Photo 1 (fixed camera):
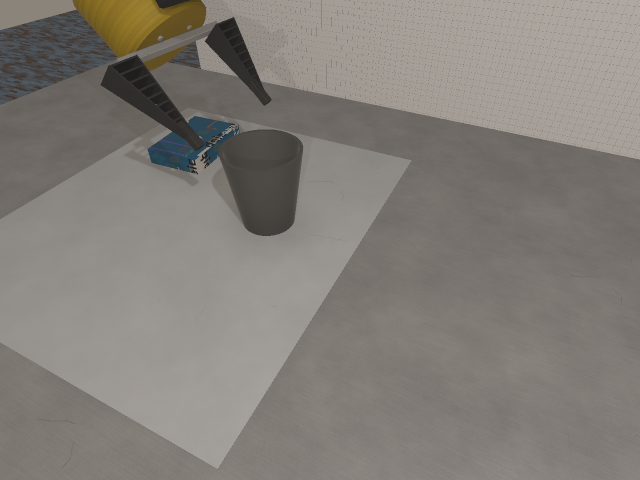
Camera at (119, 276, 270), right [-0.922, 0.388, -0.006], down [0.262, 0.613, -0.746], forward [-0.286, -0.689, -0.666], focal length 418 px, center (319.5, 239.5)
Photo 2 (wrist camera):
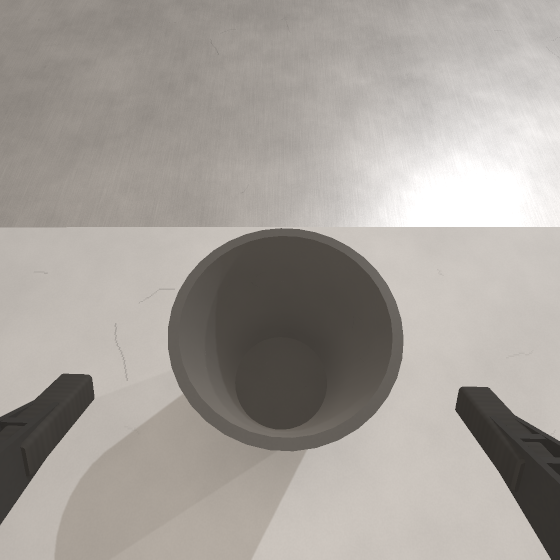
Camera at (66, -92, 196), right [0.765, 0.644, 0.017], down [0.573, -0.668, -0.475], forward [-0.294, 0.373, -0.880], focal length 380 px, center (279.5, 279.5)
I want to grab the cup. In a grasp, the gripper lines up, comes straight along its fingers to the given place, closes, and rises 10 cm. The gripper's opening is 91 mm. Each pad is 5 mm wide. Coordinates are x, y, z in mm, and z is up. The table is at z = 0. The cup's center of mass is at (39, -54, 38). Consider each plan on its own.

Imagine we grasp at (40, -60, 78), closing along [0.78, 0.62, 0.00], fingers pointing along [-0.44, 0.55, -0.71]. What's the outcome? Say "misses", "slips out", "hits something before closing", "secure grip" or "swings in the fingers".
secure grip

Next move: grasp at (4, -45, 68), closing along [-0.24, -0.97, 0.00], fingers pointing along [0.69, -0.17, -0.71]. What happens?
A finger catches its edge, and pushes it aside.

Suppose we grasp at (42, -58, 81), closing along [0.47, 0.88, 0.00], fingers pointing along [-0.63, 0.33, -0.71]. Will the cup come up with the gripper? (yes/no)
yes
